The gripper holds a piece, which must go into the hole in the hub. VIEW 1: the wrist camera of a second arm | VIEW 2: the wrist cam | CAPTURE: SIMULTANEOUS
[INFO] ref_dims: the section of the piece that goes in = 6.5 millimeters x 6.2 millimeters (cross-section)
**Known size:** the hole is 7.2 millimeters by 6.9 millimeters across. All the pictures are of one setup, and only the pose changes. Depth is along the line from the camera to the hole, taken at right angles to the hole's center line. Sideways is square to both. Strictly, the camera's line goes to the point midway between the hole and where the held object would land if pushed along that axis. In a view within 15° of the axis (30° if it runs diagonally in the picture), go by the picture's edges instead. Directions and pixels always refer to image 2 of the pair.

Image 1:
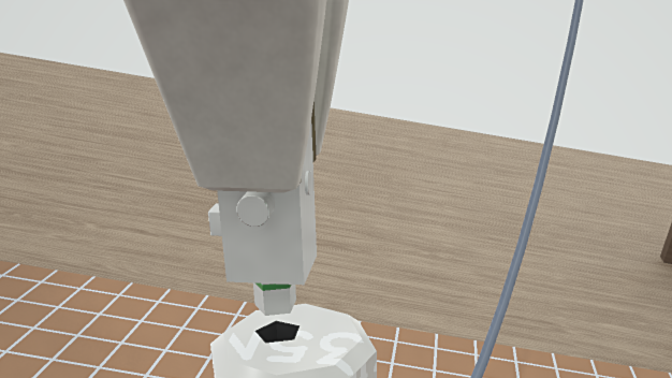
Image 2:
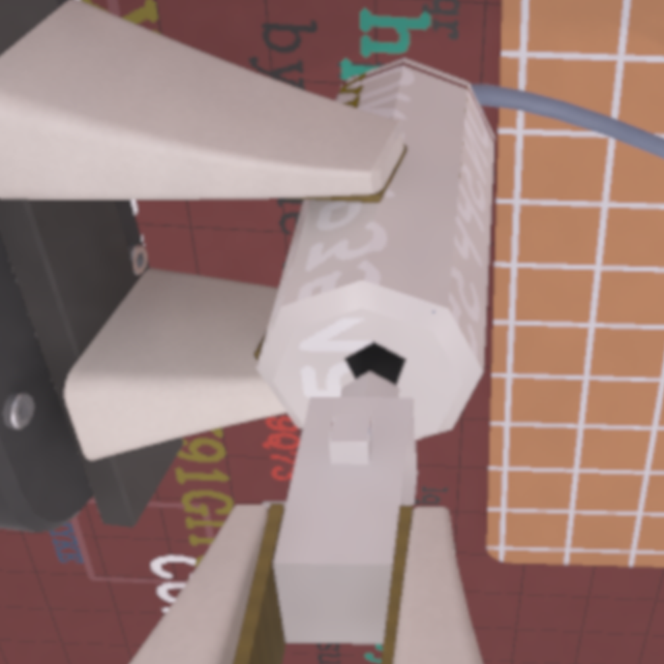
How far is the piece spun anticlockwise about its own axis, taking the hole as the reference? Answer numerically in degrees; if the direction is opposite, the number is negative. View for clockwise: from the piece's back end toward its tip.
0
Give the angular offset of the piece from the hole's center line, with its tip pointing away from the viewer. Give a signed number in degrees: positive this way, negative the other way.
0
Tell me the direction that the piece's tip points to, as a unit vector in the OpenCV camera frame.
[0.00, -0.56, 0.83]

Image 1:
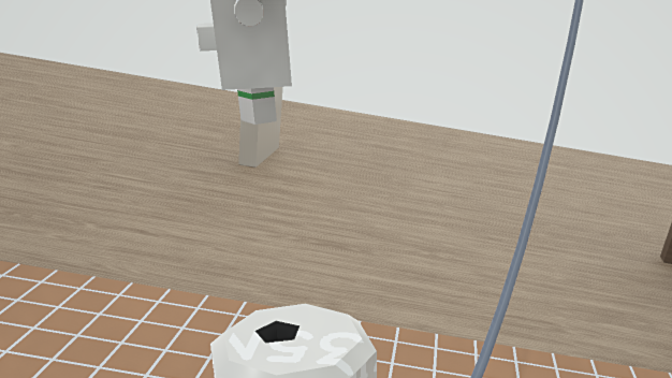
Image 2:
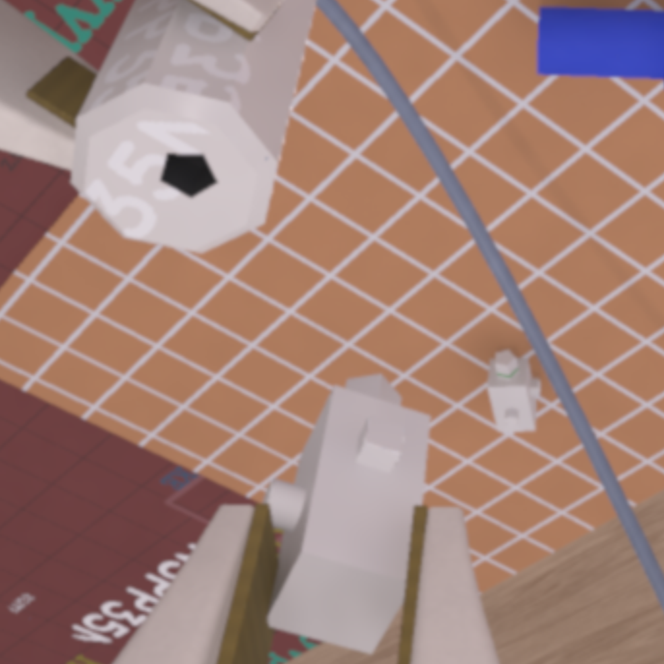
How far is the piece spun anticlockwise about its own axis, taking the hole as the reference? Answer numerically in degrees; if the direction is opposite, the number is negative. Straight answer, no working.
15
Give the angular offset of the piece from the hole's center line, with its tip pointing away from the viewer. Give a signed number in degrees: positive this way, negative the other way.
2
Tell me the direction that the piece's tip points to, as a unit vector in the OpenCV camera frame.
[0.00, -0.56, 0.83]

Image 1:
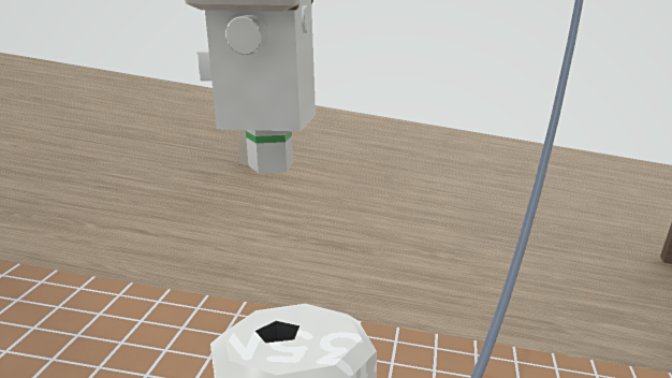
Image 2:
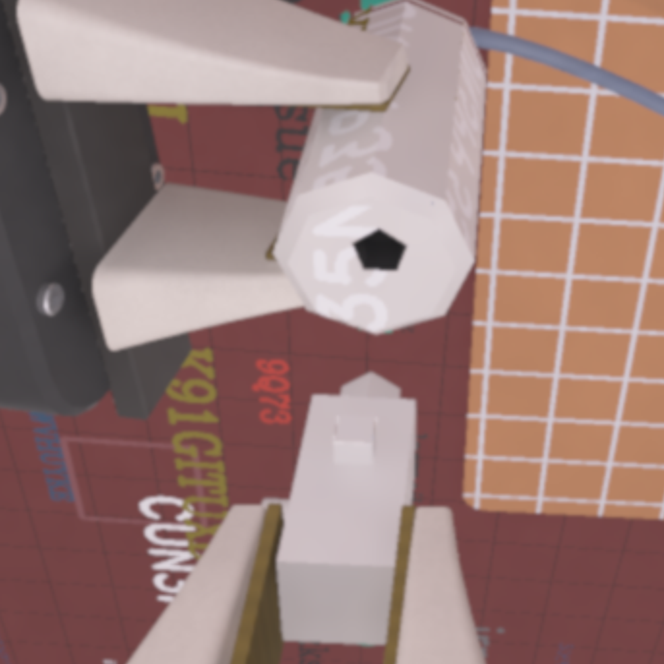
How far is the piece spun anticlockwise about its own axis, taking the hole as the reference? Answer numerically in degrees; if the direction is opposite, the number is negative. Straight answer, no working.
-1
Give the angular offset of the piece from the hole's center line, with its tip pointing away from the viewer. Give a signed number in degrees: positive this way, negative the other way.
0
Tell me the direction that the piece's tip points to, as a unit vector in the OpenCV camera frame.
[0.00, -0.56, 0.83]

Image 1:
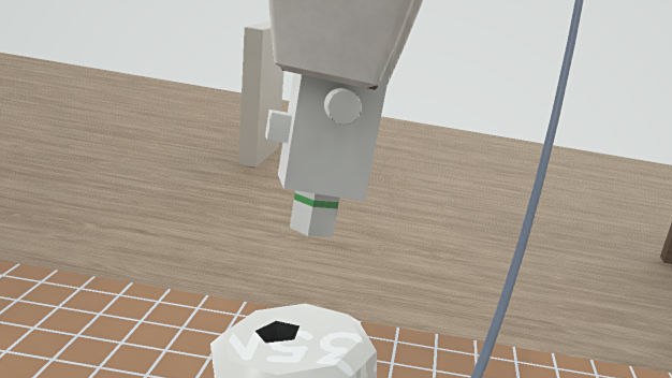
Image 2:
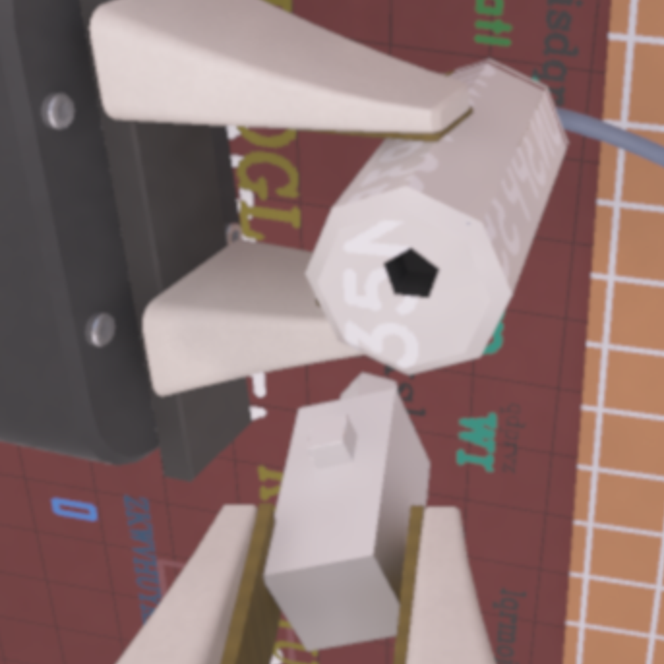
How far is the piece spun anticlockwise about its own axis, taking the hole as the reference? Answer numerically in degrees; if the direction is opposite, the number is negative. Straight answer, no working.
16
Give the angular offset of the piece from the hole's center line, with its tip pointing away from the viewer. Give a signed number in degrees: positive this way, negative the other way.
-5
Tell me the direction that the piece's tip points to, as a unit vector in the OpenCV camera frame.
[0.00, -0.56, 0.83]

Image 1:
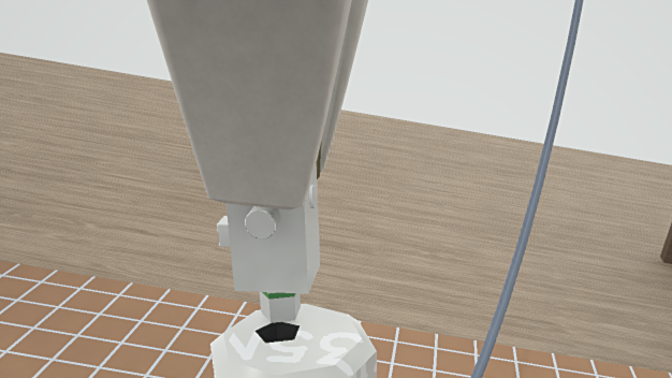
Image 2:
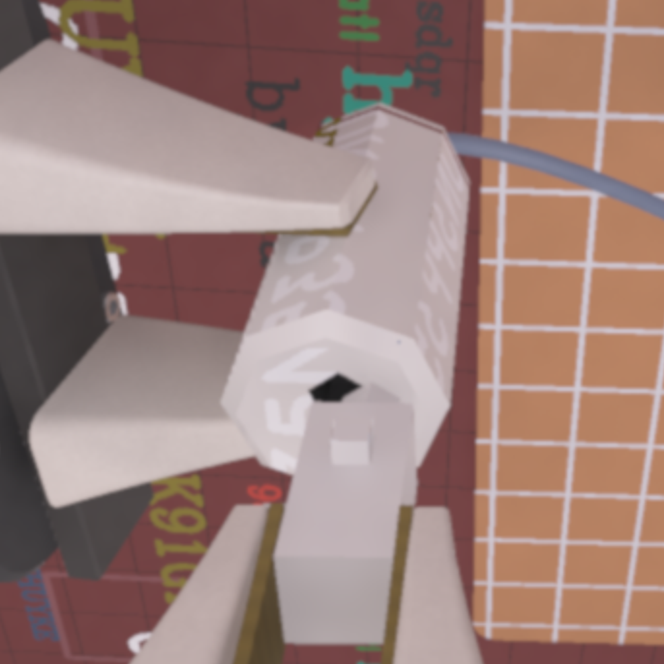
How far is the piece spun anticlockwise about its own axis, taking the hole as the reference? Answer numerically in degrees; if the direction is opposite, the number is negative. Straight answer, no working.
0
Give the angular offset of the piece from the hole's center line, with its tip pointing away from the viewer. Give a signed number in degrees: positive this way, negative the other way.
0
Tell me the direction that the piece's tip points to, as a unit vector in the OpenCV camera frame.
[0.00, -0.50, 0.87]

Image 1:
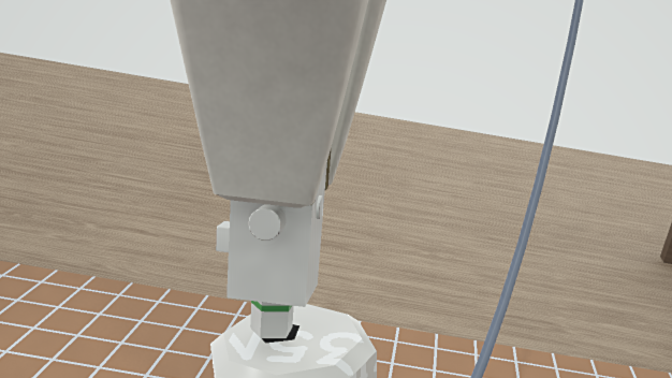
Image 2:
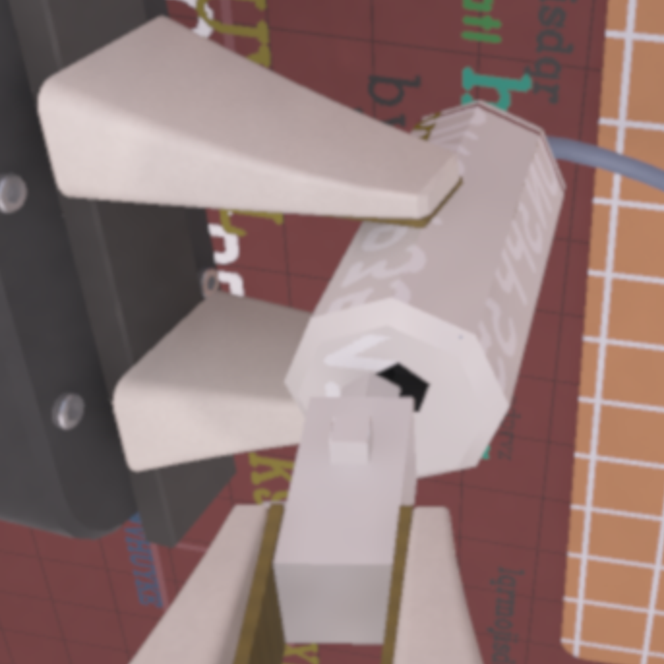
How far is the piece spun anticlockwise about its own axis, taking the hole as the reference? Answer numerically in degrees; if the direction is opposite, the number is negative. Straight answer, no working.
0
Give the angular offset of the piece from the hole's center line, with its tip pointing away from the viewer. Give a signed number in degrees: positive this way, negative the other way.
-2
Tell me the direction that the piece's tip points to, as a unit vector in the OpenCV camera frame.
[0.00, -0.56, 0.83]
